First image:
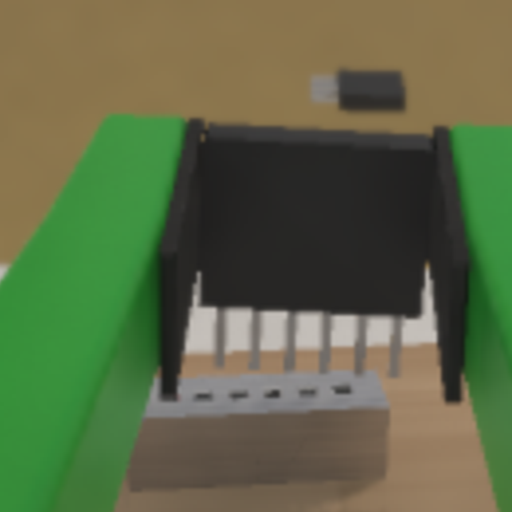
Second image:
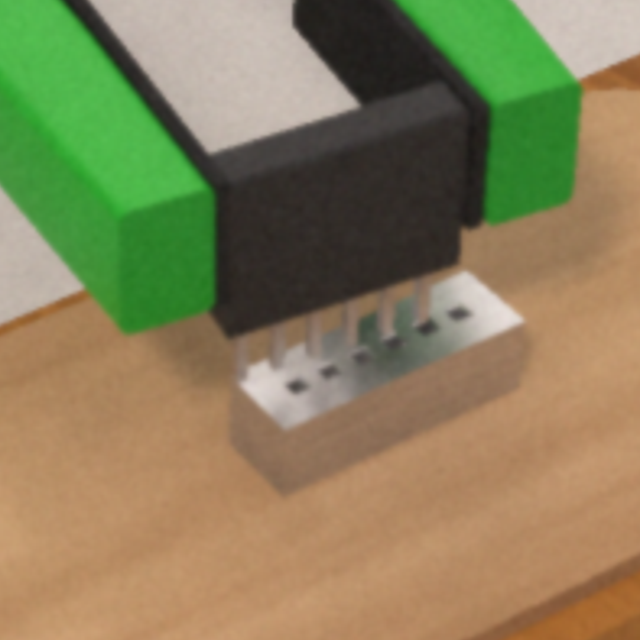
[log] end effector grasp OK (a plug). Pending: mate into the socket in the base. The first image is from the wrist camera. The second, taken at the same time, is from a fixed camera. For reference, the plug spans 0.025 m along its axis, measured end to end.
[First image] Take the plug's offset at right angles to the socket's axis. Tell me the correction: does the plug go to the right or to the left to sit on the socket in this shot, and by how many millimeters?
To the left, 5.0 millimeters
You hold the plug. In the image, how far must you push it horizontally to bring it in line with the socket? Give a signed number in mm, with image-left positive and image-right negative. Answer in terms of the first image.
+5.0 mm
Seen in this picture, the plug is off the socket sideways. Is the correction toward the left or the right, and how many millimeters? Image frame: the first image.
Toward the left, 5.0 mm
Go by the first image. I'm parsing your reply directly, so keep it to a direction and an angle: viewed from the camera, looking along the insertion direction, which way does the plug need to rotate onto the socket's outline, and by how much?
counterclockwise 9°
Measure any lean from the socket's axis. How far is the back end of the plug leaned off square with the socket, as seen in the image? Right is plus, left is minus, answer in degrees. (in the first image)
2°
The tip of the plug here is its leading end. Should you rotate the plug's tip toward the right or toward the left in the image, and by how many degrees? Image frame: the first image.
Toward the right, 2°
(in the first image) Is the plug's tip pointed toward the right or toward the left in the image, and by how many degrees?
Toward the left, 2°
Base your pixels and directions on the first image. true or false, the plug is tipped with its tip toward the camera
true
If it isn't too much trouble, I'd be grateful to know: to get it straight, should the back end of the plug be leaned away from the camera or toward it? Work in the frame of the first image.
Toward
